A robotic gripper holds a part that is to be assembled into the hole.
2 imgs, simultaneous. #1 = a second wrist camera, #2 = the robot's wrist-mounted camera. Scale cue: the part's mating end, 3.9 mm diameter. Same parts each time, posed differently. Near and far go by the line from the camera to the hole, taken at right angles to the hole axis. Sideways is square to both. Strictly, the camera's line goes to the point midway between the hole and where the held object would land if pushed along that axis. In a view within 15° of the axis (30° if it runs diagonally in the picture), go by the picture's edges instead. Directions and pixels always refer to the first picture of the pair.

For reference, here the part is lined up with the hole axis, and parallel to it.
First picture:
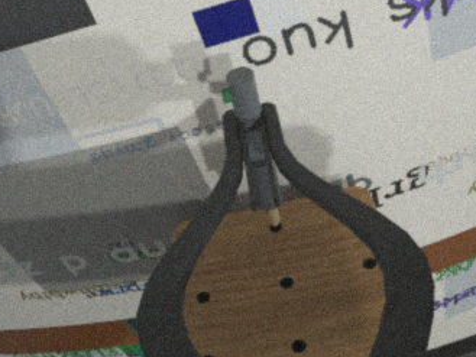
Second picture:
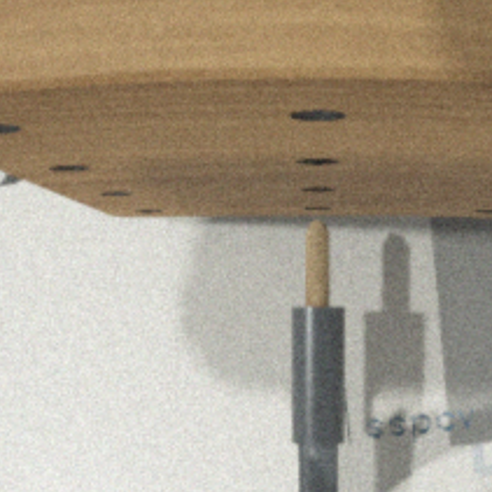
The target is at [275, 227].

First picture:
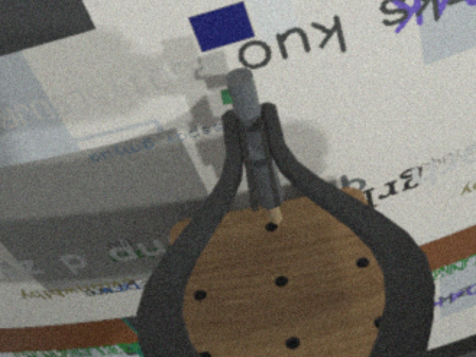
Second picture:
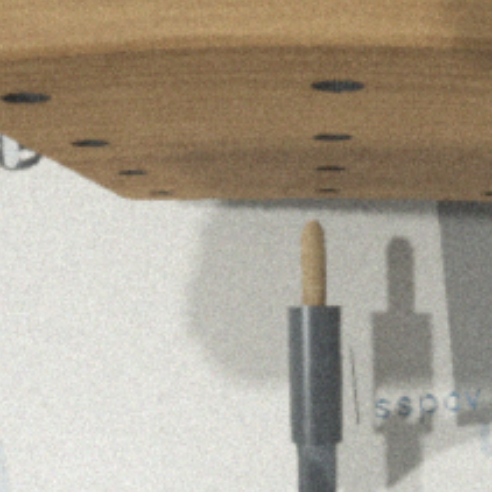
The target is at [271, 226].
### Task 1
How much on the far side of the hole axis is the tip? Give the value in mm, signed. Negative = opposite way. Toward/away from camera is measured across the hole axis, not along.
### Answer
-2.3
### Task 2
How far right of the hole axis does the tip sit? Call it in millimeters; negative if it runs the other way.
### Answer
2.3
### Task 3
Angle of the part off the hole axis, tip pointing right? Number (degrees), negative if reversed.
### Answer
1
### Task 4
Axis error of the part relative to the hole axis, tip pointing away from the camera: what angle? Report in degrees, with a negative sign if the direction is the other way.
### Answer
1
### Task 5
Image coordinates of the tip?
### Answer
[277, 222]
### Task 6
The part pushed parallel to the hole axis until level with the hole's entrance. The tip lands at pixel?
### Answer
[279, 230]

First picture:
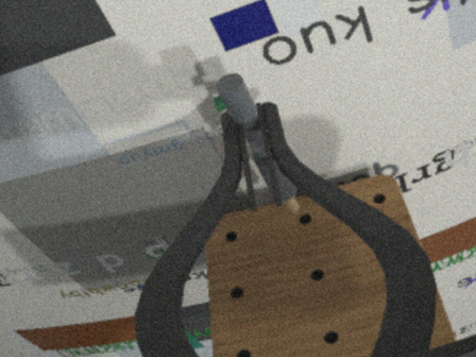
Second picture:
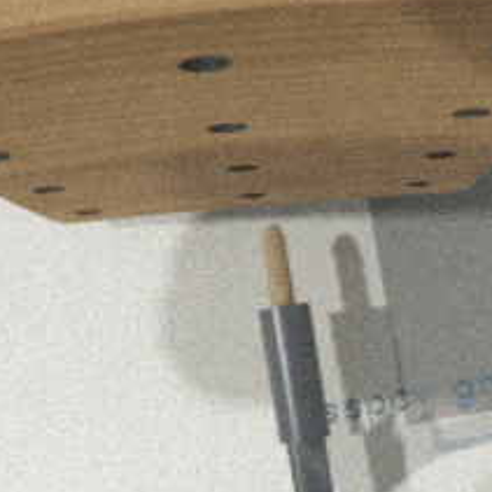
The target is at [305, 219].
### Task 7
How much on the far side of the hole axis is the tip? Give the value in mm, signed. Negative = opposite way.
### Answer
1.9
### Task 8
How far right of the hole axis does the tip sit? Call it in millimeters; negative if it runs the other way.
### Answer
-2.4
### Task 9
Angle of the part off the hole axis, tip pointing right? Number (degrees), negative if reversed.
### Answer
5
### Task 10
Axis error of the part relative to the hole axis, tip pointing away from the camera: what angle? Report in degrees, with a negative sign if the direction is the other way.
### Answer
2
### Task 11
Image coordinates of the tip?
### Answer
[294, 210]
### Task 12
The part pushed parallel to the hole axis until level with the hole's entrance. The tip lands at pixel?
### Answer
[297, 217]

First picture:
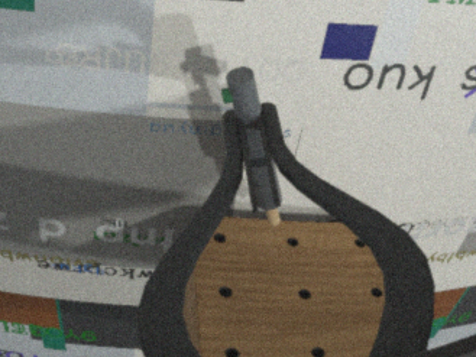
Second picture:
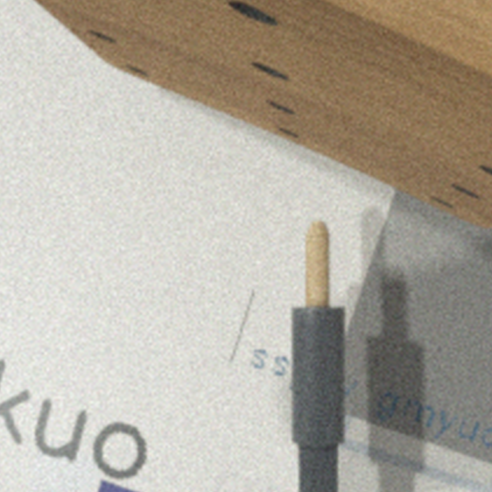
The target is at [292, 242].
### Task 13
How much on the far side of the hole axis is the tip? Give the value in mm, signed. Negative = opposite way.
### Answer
-5.8
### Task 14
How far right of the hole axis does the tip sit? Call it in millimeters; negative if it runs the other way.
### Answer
-8.4
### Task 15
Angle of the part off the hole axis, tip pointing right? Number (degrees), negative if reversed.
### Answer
20
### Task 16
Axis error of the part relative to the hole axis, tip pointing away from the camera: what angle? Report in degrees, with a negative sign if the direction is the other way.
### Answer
14
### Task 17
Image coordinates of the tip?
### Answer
[275, 223]
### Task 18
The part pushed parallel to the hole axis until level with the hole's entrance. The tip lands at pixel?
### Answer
[266, 243]

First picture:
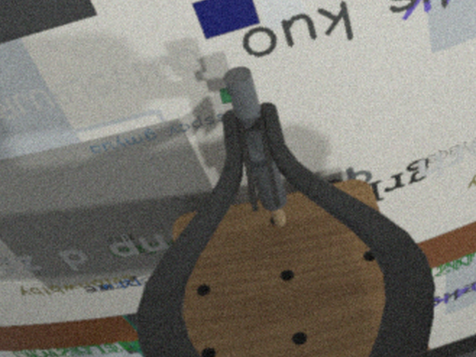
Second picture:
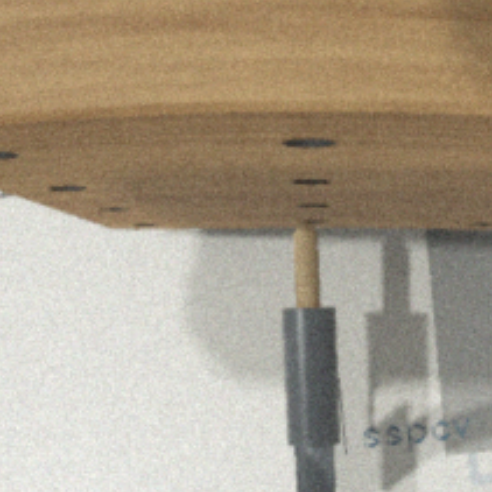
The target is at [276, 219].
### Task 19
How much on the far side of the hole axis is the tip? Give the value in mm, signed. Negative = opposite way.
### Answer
-2.6
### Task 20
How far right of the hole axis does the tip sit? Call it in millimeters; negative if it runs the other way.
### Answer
1.3
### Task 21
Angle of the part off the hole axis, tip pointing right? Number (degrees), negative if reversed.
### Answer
2
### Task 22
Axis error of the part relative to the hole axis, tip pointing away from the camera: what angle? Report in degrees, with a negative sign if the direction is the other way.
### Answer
-1
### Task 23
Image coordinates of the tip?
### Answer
[281, 224]
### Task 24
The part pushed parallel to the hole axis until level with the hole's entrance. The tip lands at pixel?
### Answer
[281, 224]
